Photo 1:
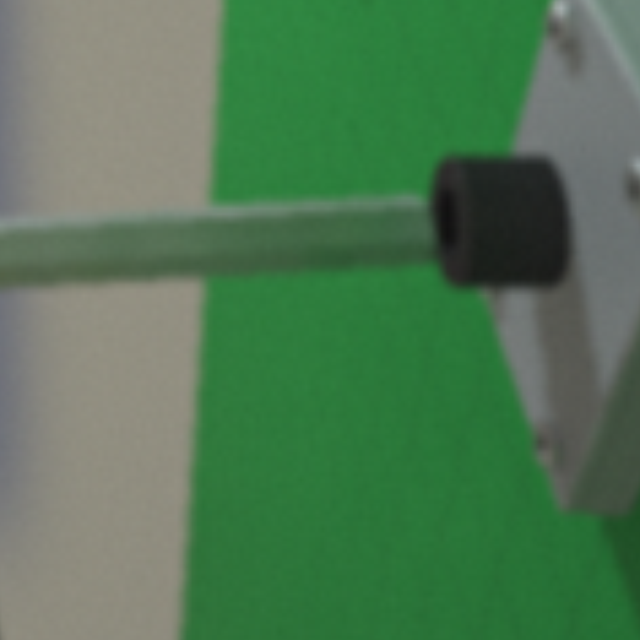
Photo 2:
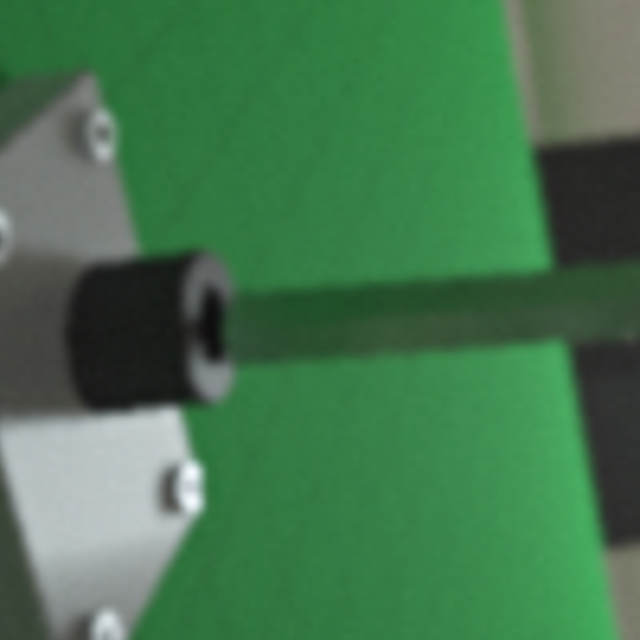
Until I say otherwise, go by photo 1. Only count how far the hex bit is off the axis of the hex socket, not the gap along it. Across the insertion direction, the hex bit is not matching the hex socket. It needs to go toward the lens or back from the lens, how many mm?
Back from the lens, 1.1 mm.
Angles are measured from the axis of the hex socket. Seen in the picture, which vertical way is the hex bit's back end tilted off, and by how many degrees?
Down, 3°
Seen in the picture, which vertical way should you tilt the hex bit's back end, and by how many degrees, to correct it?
Up, 3°
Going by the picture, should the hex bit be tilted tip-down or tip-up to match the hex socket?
tip-down
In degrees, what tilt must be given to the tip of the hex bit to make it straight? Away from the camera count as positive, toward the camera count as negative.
-3°
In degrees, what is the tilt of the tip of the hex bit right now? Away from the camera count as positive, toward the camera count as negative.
+3°
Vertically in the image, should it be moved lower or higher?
Higher
